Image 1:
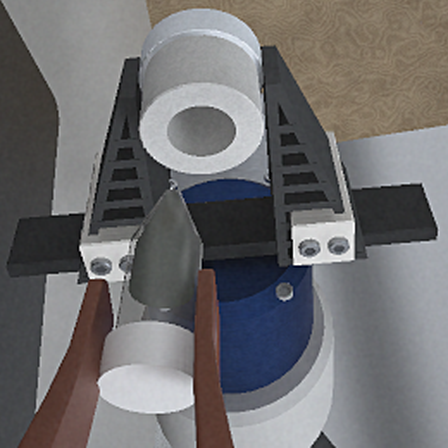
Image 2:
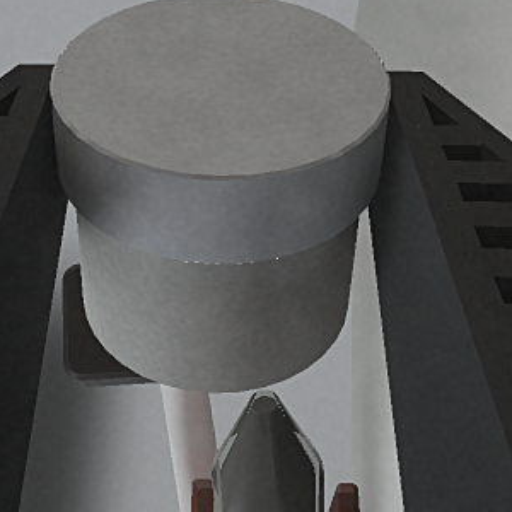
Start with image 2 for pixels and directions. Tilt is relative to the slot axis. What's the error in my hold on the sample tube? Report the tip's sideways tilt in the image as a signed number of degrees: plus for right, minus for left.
-4°
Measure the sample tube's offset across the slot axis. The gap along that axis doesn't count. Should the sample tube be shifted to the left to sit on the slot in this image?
Yes
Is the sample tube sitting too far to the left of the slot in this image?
No
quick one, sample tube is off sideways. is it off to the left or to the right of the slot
to the right
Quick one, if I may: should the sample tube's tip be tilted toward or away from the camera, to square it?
Toward
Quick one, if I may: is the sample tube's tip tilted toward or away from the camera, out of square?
Away
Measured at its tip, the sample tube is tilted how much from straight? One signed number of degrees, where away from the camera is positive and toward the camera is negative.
+2°
